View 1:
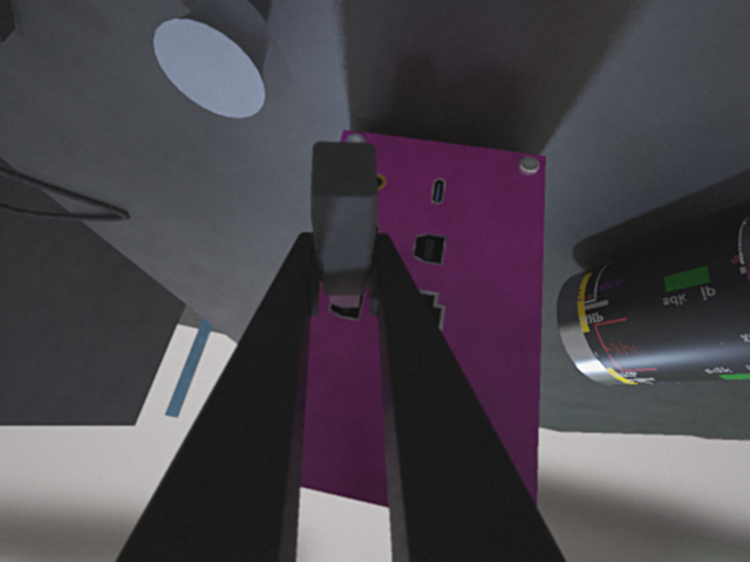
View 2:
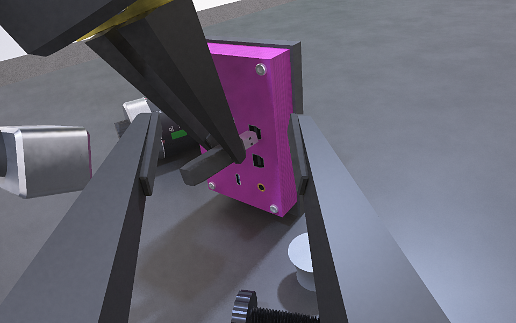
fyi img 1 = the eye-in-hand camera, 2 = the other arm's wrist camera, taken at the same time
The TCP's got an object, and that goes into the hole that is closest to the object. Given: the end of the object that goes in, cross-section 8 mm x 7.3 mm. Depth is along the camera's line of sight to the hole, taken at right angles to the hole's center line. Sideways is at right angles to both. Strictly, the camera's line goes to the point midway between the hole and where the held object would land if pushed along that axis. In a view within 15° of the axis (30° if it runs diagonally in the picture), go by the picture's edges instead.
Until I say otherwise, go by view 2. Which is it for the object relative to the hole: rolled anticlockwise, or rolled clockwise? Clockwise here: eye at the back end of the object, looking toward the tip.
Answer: anticlockwise
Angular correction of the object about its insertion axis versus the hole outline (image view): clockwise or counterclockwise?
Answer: clockwise
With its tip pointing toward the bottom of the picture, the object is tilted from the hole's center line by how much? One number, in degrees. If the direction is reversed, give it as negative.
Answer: +4
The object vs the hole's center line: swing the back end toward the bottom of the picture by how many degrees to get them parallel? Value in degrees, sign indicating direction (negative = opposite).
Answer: +4
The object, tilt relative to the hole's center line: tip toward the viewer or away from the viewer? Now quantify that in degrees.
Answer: 5° toward
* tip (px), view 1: [344, 293]
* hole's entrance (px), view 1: [347, 301]
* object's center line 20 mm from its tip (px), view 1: [344, 260]
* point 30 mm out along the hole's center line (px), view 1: [331, 248]
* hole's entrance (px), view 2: [255, 132]
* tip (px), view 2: [253, 136]
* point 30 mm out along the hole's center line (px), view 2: [222, 156]
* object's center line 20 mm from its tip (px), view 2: [228, 151]
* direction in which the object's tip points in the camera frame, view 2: [0.67, -0.45, 0.59]
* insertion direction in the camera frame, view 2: [0.59, -0.47, 0.66]
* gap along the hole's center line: 3.0 mm
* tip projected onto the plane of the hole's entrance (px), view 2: [256, 134]
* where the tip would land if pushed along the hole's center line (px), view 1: [345, 297]
